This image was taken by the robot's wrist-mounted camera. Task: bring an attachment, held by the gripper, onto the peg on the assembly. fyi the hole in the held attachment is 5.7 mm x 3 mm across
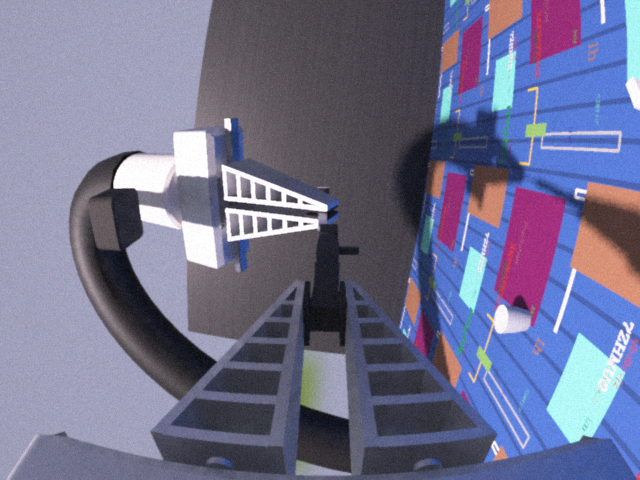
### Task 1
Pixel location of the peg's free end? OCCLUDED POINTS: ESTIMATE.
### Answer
(322, 228)
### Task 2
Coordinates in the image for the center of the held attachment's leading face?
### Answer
(328, 229)
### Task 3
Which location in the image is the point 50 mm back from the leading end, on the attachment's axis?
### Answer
(326, 270)
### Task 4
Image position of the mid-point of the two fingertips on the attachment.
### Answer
(324, 301)
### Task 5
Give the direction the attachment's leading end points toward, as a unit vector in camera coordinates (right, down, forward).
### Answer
[0.03, -0.37, 0.93]
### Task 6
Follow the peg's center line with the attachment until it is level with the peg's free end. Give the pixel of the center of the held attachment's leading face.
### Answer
(328, 227)
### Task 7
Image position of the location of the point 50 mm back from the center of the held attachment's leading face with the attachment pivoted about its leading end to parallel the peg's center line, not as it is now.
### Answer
(329, 270)
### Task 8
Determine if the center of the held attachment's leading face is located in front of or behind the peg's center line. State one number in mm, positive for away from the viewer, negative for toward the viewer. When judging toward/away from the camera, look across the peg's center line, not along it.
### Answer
-0.7
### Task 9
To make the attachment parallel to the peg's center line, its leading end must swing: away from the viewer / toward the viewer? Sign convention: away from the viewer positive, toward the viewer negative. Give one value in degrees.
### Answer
0
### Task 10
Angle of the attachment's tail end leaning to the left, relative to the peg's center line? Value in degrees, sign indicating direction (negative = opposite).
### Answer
1
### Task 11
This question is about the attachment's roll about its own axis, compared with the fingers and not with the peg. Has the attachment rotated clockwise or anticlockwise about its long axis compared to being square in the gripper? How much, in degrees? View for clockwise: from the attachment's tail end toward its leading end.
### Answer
Clockwise, 1°
